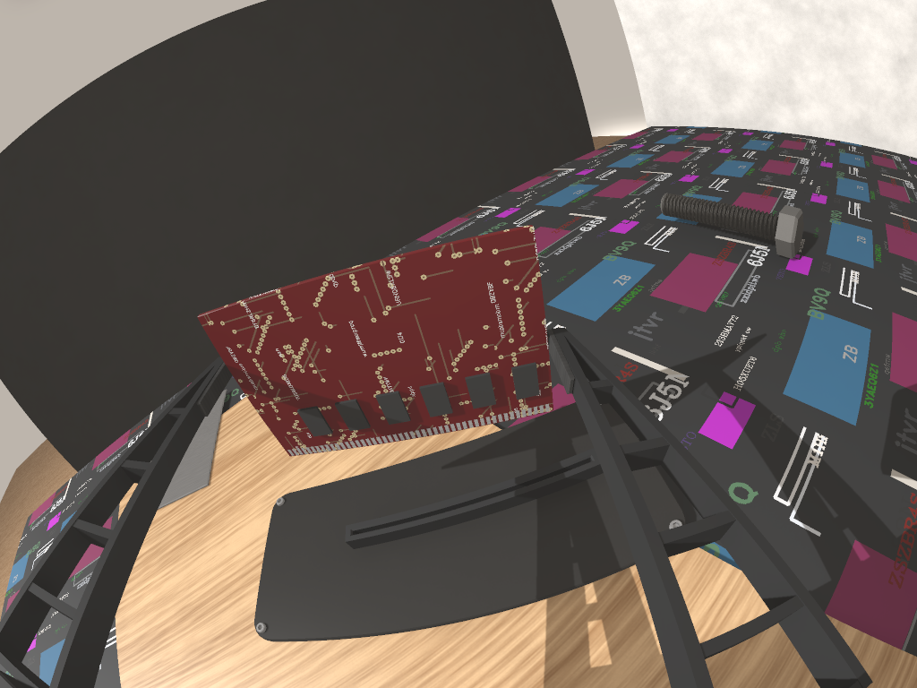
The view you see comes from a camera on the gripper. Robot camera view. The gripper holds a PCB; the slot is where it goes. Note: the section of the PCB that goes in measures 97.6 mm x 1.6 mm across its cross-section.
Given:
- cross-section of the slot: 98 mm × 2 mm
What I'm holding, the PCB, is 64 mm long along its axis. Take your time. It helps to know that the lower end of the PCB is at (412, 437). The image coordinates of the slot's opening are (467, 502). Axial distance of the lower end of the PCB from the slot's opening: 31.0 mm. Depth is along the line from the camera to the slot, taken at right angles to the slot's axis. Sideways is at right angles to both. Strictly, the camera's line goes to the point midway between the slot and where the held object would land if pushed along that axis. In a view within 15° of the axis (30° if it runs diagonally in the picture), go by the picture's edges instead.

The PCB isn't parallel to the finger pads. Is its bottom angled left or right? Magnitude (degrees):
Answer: Right, 8.6°
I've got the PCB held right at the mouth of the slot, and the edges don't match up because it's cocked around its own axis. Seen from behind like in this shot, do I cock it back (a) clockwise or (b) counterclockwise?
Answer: b
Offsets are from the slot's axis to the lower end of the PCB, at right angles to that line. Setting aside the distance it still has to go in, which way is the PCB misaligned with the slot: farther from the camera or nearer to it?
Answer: Farther
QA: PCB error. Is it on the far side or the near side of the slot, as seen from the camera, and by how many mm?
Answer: Far side, 13.4 mm
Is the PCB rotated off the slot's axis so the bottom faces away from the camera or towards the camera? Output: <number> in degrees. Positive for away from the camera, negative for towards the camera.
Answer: 3.2
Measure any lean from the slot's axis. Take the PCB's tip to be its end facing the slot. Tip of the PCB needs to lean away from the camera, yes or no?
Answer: No
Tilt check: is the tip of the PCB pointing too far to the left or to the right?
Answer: left
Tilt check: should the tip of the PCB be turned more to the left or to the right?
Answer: right
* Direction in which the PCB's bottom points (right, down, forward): [0.23, 0.80, 0.55]
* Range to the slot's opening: 15.0 cm
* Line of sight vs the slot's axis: 35.0°
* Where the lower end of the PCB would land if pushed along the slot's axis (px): (442, 485)
